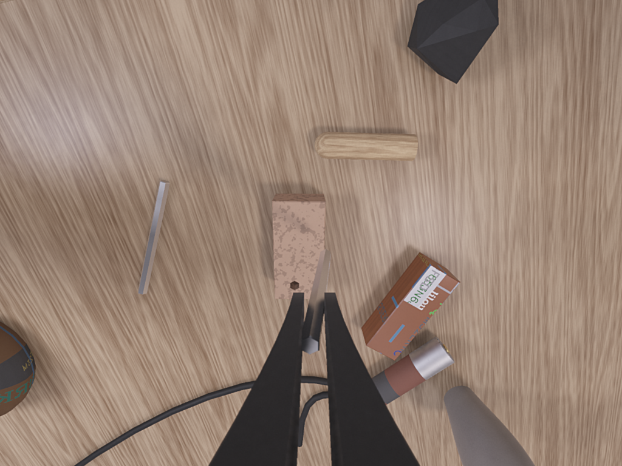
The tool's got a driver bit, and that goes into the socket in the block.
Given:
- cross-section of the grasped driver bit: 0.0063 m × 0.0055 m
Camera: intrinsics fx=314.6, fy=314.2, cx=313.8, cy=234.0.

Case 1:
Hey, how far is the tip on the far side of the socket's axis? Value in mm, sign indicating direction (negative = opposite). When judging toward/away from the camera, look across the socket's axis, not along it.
-30.9
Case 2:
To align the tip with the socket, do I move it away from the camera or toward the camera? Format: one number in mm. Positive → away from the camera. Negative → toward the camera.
30.9
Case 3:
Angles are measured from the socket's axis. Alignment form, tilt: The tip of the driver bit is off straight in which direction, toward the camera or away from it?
The tip is off straight by 4° away from the camera.
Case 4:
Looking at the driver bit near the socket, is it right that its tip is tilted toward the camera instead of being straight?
No
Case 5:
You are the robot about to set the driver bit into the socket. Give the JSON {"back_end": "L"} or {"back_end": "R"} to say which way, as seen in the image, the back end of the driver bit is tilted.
{"back_end": "L"}
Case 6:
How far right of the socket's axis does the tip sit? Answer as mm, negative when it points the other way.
18.2
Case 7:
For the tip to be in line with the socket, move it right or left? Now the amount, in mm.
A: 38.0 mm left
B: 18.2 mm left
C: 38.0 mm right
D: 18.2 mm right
B
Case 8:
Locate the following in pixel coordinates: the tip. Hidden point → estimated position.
(325, 254)
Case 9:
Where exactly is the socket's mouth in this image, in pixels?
(294, 285)
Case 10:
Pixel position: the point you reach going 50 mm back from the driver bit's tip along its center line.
(318, 294)
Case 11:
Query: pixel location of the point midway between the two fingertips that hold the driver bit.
(314, 302)
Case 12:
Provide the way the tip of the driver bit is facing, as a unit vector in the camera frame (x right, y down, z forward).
[0.09, -0.25, 0.96]
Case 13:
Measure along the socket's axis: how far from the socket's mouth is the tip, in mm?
23.5 mm
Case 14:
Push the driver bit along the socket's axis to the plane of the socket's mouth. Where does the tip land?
(323, 239)
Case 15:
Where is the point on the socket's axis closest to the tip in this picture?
(292, 305)
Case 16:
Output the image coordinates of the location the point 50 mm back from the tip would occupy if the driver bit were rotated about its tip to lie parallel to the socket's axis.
(332, 303)
